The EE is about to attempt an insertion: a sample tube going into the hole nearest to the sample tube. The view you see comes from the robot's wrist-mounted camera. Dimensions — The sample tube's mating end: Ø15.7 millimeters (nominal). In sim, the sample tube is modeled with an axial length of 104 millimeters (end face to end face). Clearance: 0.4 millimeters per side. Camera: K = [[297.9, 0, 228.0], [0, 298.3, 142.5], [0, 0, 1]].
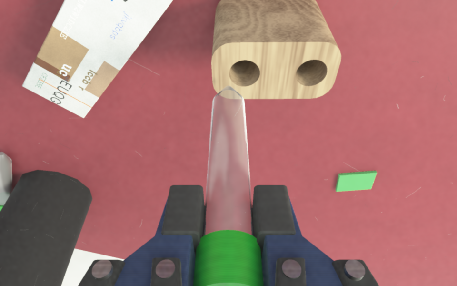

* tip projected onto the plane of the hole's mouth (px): x=228, y=79
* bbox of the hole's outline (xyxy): [229, 60, 259, 86]
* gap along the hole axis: 8 mm
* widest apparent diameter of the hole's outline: 31 px
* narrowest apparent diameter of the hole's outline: 26 px
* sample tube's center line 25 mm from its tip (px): x=228, y=117

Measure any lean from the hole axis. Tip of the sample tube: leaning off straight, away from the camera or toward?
Away

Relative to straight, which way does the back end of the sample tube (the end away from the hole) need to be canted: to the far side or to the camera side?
Far side

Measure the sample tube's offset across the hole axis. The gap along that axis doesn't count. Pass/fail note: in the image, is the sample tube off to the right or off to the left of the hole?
Off to the left

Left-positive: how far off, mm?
9 mm
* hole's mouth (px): x=244, y=73
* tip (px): x=228, y=88

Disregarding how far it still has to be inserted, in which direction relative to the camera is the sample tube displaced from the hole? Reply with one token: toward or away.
away

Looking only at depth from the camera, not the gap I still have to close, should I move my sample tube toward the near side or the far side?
Toward the near side.
